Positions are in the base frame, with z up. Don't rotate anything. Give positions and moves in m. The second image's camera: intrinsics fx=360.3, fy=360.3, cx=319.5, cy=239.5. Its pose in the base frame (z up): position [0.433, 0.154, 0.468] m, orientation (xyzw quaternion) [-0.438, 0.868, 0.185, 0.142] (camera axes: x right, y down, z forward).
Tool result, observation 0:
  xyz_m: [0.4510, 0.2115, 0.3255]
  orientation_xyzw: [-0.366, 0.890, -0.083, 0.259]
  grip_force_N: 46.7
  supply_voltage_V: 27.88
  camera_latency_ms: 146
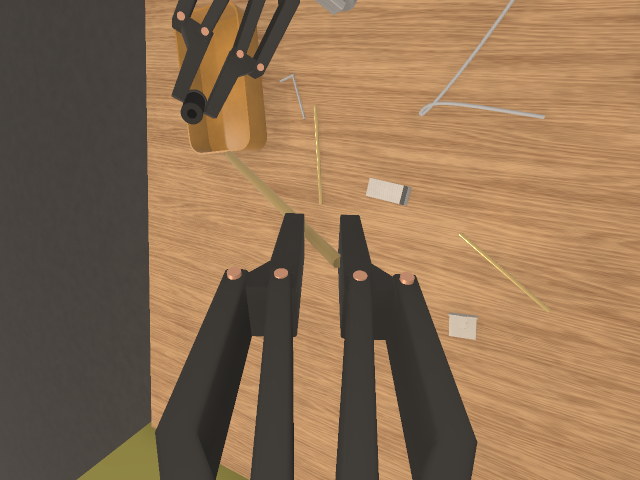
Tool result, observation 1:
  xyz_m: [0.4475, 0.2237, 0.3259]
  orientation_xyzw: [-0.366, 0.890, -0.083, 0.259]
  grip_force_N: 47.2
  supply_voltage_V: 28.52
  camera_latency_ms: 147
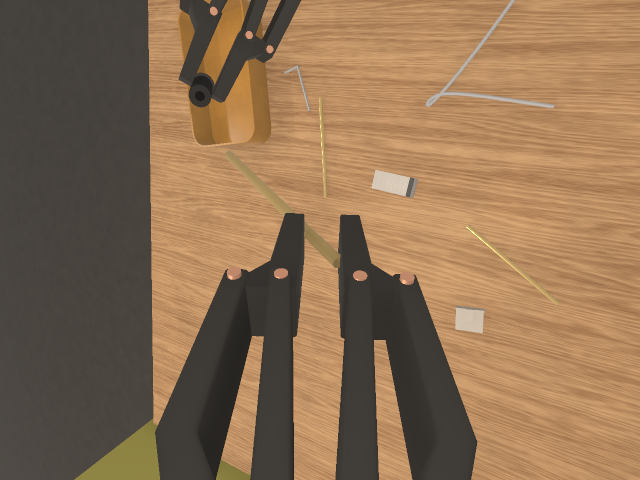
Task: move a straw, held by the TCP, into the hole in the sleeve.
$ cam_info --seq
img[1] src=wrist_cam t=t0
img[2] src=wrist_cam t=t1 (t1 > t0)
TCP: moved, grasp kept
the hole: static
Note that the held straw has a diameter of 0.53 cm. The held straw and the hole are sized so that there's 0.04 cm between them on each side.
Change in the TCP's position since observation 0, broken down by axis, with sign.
[-0.0035, 0.0122, 0.0004]
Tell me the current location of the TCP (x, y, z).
[0.4475, 0.2237, 0.3259]
